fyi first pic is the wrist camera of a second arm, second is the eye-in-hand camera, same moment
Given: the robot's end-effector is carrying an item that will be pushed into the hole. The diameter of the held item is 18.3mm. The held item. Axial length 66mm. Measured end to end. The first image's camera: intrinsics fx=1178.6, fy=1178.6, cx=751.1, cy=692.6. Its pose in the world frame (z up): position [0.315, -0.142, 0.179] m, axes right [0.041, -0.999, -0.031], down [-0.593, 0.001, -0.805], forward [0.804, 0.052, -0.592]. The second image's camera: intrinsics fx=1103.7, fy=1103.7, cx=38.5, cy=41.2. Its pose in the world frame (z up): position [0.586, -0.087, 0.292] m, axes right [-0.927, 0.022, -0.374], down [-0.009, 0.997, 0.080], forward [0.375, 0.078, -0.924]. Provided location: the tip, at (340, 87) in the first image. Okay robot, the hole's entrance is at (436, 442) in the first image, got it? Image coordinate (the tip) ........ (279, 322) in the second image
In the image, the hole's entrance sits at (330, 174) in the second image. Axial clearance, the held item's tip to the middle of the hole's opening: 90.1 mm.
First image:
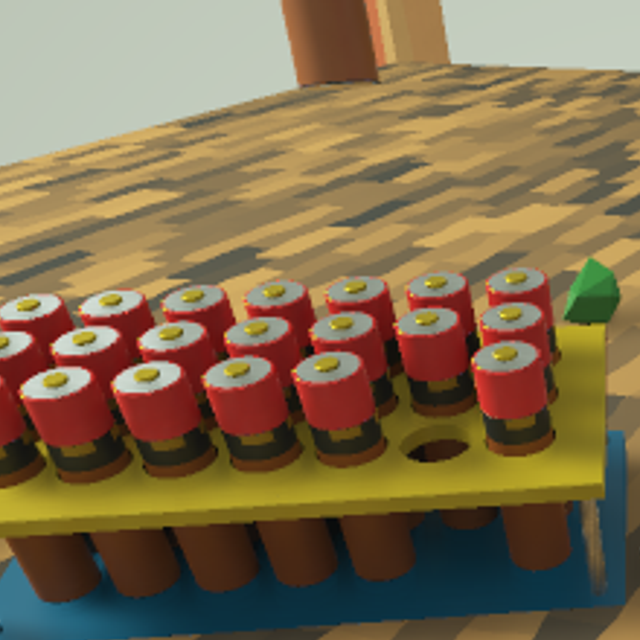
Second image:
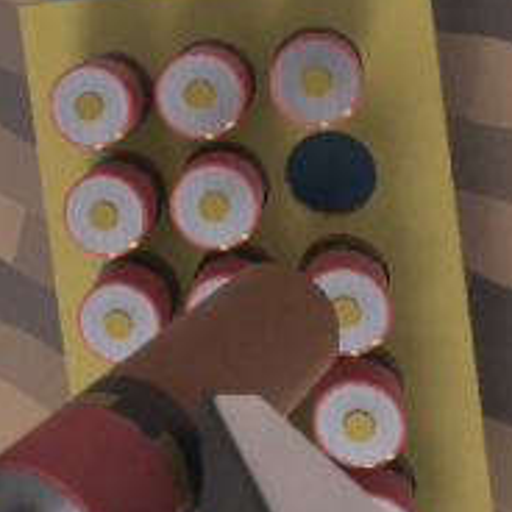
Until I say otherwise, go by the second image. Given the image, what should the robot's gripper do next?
Tilt the item's rear end 18.8 deg right and 4.3 deg up in the image, pivoting on its tip. Move the item 7 mm right and 6 mm up in the image. Then slide it straight in.
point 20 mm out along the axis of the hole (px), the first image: (421, 377)
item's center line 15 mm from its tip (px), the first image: (325, 12)
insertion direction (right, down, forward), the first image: [0.02, 0.72, 0.69]
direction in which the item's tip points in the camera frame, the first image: [0.08, 0.91, 0.42]
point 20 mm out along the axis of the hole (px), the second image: (330, 192)
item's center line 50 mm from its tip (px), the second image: (108, 480)
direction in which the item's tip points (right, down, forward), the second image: [0.55, -0.13, 0.82]
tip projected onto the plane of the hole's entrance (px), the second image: (296, 197)
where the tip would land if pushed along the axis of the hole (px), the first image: (423, 429)
